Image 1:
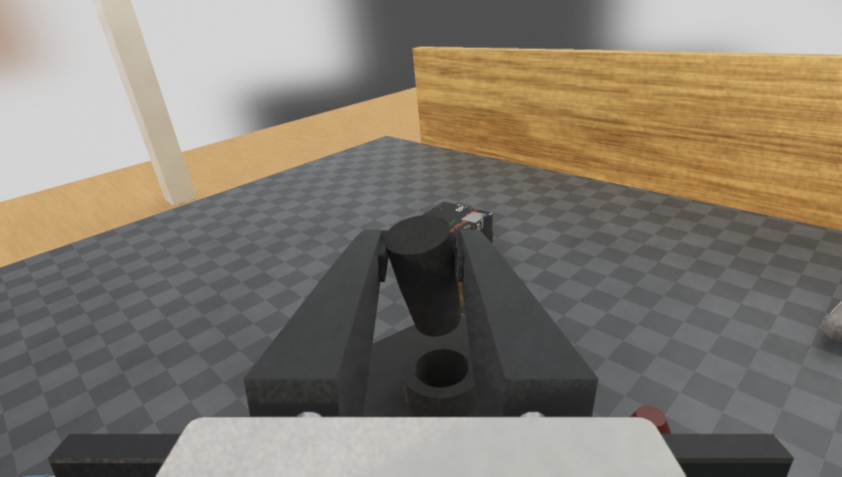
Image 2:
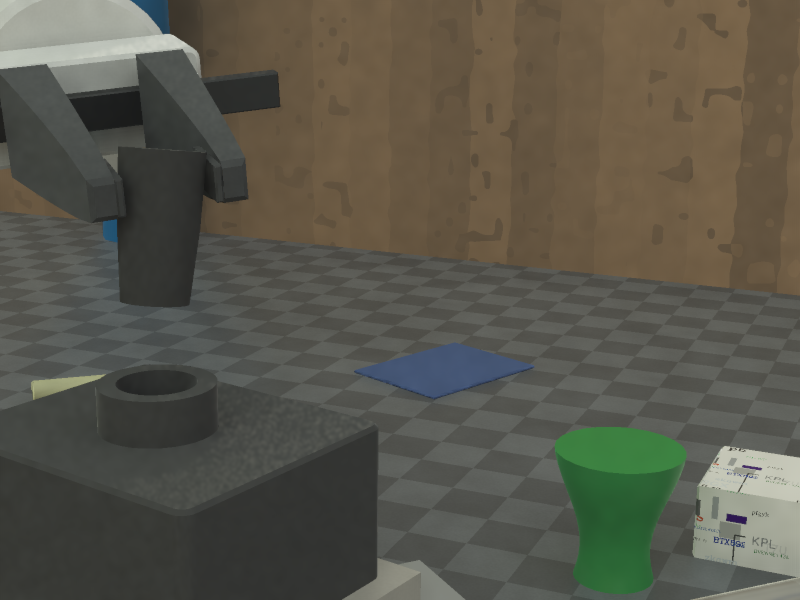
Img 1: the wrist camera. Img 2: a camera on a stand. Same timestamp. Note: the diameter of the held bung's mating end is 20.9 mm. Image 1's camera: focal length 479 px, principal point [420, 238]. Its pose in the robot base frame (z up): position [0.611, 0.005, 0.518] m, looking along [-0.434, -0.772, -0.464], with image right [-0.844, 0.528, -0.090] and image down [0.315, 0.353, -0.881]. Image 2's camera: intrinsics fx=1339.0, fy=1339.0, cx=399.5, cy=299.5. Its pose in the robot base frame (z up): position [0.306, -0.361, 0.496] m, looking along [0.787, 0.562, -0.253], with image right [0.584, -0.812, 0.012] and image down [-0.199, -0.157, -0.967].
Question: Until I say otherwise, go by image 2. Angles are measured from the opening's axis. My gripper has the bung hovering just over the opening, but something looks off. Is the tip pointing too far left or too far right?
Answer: Too far left.
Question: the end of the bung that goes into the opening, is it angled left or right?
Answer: left
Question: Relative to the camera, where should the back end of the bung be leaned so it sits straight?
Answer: Toward the camera
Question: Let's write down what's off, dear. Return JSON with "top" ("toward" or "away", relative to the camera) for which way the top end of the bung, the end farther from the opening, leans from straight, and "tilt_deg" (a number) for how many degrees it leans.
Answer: {"top": "away", "tilt_deg": 8}
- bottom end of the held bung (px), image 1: [437, 319]
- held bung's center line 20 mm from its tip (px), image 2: [158, 224]
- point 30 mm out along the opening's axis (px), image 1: [435, 304]
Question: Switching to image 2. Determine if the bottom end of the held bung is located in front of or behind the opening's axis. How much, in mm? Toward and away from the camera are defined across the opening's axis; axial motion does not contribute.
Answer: 2 mm in front
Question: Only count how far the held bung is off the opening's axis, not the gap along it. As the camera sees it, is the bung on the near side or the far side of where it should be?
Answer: the near side
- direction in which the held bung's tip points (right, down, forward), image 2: [-0.07, 0.99, 0.11]
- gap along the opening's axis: 22 mm
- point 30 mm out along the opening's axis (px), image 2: [152, 270]
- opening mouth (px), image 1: [441, 367]
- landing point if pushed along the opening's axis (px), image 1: [442, 363]
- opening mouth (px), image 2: [156, 382]
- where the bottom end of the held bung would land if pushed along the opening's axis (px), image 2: [157, 384]
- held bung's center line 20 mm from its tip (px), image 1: [427, 277]
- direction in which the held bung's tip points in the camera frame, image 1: [0.20, 0.81, 0.55]
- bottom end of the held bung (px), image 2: [154, 302]
